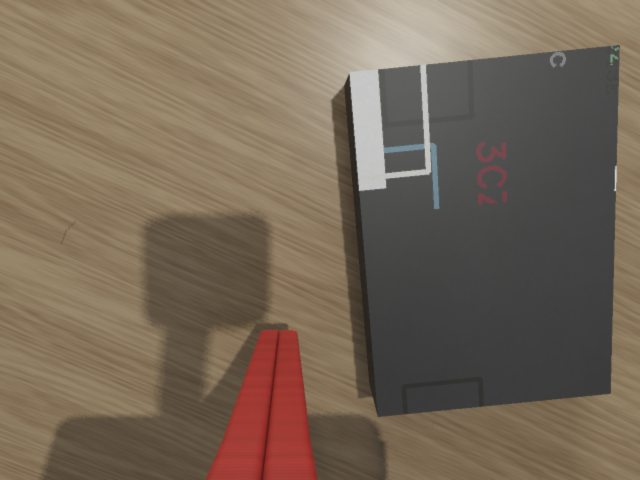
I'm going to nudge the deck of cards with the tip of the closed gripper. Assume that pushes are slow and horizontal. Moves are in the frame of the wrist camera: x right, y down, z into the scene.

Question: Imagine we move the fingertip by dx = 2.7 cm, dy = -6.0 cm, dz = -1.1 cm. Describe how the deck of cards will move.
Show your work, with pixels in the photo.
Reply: The push goes from [279, 337] to [376, 126].
In the photo, it goes mostly up.
The center of mass is at [476, 238]. Projected to the push's height, it's at [484, 242].
The push's line passes left of the center of mass.
Pushing up, left of the center of mass, turns it clockwise.
Answer: It slides, and turns clockwise by about 10° (seen from above).

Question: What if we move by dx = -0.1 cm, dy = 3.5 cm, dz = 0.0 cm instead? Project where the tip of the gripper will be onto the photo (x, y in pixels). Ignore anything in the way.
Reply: [276, 454]

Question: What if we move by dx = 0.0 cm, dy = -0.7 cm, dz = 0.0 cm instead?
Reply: [279, 311]

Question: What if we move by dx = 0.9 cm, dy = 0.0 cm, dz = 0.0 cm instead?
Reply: [310, 337]

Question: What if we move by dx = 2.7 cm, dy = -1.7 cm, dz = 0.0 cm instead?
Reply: [371, 281]
